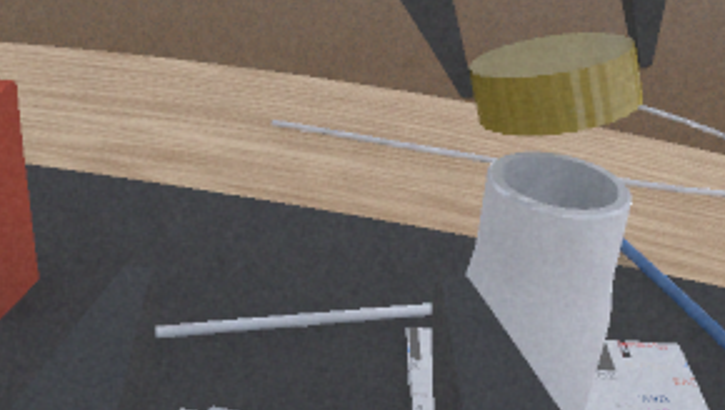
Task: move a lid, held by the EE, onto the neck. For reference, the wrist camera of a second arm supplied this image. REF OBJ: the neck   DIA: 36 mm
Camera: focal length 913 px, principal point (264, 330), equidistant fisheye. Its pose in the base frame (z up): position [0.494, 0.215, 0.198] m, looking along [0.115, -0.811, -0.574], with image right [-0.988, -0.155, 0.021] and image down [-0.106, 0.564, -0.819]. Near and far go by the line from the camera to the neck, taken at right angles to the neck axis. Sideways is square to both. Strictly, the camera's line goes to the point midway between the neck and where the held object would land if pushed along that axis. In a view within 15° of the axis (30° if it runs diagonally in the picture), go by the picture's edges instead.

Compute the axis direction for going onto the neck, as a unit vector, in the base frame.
[0.00, 0.00, -1.00]
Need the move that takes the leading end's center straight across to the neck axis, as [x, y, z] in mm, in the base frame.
[-1.9, 5.8, 0.0]
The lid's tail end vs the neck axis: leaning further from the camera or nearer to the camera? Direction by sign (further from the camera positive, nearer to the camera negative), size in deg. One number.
+2
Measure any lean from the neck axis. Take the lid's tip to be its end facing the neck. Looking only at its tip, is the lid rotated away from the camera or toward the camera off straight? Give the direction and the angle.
Toward the camera, 2°
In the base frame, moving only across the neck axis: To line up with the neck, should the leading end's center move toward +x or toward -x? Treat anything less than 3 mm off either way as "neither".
neither
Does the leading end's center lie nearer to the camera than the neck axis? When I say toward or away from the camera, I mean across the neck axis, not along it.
No
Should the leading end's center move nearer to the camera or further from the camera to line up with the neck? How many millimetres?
5 mm nearer
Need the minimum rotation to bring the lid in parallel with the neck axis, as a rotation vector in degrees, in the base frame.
[-5, -18, 0]
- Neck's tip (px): (560, 181)
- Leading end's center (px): (560, 108)
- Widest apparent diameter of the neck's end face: 141 px
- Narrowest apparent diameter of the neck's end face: 57 px
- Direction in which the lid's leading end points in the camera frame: [0.27, 0.86, 0.44]
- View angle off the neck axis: 66°
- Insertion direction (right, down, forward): [-0.02, 0.82, 0.57]
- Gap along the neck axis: 16 mm
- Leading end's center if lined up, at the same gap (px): (571, 117)
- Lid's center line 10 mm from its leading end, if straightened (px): (567, 69)
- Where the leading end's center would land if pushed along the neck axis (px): (550, 170)
